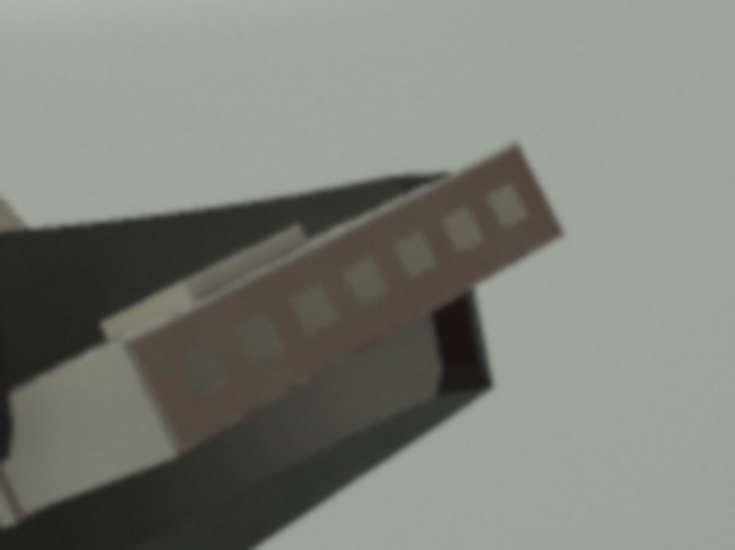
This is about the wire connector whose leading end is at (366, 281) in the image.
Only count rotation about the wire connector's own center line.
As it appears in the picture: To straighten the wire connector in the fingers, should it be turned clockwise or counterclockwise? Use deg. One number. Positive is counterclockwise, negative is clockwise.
-17.7

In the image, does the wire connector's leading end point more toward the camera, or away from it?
toward

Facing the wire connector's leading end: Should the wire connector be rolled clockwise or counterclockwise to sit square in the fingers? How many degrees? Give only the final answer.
clockwise, 17.7 deg
